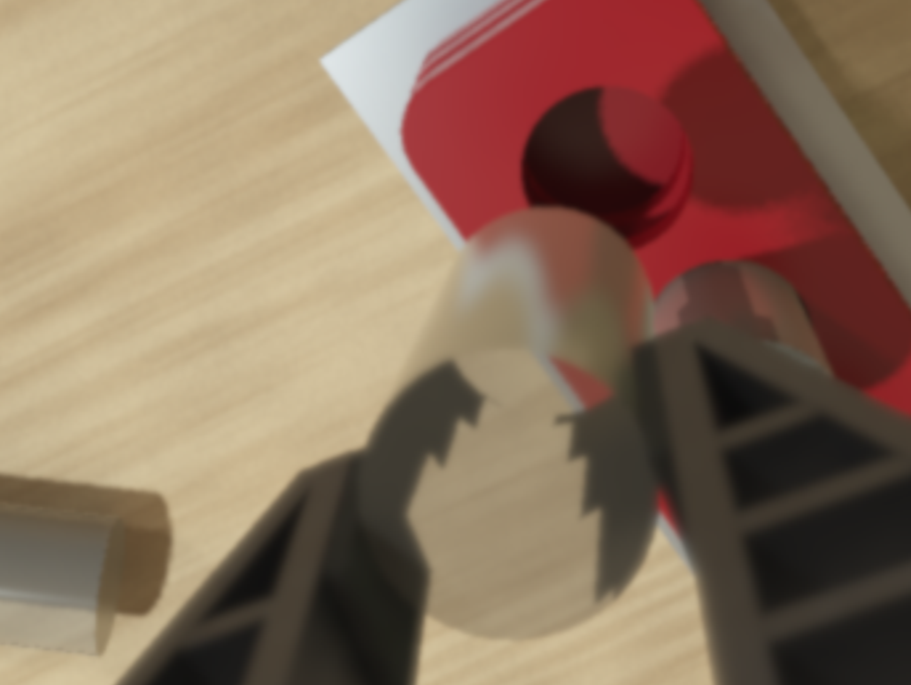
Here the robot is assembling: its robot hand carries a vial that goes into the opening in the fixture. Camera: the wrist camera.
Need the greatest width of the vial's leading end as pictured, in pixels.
190 px
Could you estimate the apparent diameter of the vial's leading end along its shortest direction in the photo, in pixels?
185 px
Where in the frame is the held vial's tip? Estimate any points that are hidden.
(547, 310)
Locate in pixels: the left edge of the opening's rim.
(520, 170)
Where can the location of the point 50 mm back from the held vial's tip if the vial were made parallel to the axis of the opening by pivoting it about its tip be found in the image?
(548, 503)
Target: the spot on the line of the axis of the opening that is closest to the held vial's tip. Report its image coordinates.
(625, 295)
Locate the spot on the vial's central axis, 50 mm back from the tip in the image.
(515, 457)
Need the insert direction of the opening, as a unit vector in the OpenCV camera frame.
[0.05, -0.21, 0.98]
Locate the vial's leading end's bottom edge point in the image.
(545, 402)
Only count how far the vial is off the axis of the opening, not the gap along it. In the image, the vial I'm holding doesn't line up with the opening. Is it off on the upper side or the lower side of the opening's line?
lower
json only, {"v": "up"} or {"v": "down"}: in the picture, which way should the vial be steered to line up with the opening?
{"v": "up"}
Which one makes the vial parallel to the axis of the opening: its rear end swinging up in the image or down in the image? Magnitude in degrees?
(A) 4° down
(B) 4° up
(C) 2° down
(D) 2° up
A
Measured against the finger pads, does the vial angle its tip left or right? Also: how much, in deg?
right, 1°
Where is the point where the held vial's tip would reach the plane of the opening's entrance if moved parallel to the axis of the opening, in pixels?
(545, 183)
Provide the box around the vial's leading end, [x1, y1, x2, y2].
[452, 216, 642, 402]
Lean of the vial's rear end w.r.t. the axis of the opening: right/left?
left
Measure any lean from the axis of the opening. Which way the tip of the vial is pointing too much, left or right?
It points too much to the right.
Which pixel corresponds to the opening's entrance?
(606, 171)
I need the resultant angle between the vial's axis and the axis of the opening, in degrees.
5°
